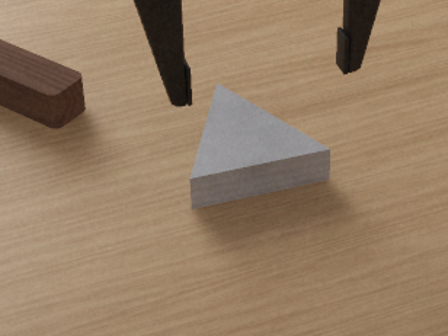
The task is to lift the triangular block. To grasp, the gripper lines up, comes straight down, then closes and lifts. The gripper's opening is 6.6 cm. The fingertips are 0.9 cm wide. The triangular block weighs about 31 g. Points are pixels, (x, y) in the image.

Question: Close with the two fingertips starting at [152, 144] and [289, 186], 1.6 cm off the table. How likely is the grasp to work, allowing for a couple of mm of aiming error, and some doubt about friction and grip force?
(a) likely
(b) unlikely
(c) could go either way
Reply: c
